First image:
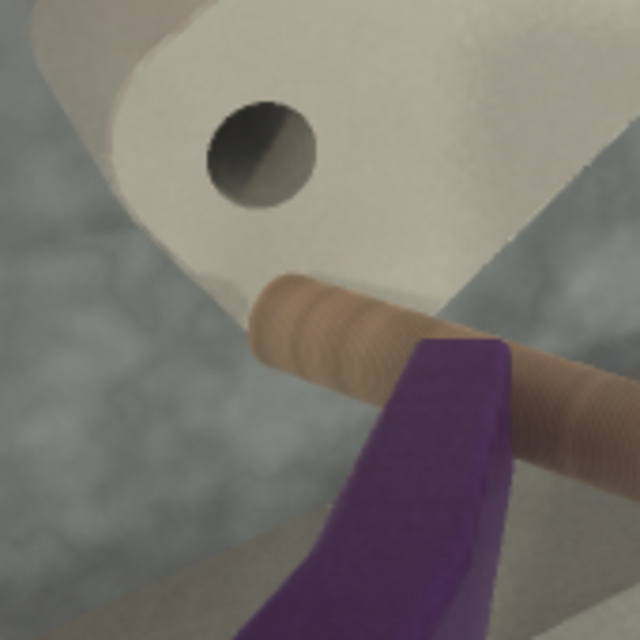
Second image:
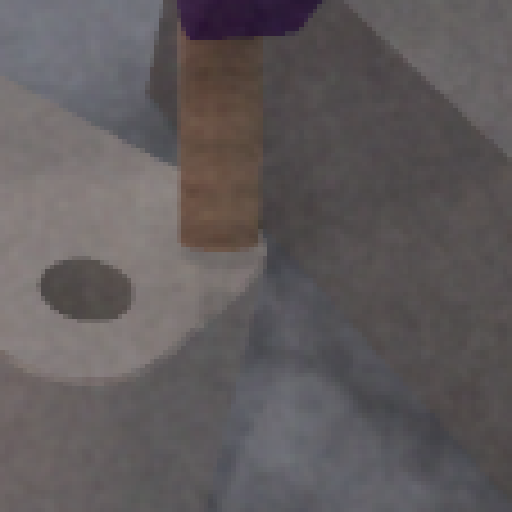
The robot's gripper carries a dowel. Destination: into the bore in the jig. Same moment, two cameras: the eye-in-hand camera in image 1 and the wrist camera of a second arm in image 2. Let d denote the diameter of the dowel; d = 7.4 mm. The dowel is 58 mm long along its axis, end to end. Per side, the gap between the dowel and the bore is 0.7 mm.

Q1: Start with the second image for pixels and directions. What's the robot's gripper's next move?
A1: Tilt the dowel's tail end 10° right and 25° toward the camera, pivoting on its leading end. Move the dowel 11.0 mm left and 5.1 mm toward the camera. Then slide it straight in.
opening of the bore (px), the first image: (262, 155)
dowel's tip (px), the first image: (284, 319)
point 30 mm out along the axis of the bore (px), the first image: (379, 276)
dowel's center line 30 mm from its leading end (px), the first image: (584, 423)
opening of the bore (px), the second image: (86, 289)
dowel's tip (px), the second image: (219, 241)
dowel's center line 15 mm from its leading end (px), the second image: (220, 82)
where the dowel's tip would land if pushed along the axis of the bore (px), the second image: (211, 278)
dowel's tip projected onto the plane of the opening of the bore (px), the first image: (269, 300)
